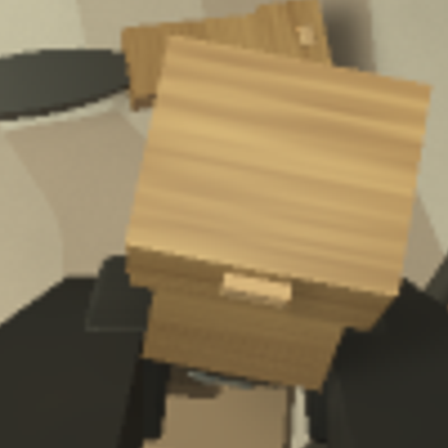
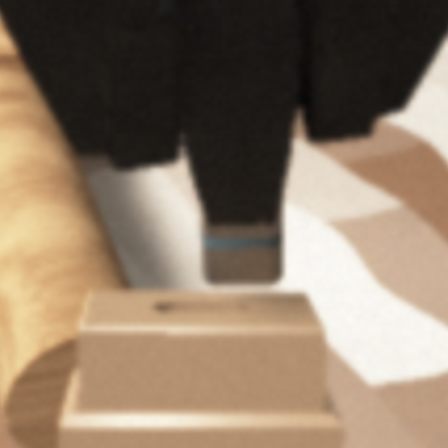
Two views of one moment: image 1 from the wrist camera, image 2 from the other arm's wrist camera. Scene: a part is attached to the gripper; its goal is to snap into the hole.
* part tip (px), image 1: (226, 364)
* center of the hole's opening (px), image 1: (182, 373)
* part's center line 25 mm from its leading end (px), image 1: (238, 321)
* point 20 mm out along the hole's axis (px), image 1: (210, 251)
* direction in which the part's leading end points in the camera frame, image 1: [-0.02, 0.32, 0.95]
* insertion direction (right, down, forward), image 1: [-0.12, 0.66, 0.74]
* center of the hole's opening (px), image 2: (200, 307)
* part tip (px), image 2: (243, 275)
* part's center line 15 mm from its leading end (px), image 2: (238, 121)
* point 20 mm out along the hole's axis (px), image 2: (202, 77)
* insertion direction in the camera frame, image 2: [-0.01, 0.99, 0.15]
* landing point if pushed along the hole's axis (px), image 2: (243, 307)
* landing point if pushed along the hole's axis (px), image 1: (221, 380)

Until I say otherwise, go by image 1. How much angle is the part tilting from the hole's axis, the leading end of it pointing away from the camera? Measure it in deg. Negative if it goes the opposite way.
+24

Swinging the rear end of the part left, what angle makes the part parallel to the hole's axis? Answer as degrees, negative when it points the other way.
-1

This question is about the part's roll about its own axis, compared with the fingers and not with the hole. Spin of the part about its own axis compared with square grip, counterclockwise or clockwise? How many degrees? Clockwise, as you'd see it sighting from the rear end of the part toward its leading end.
10° clockwise

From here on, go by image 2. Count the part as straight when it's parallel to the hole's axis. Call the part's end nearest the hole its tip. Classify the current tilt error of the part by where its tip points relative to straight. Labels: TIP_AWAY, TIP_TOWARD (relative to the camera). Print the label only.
TIP_AWAY

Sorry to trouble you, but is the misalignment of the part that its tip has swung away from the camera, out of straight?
Yes
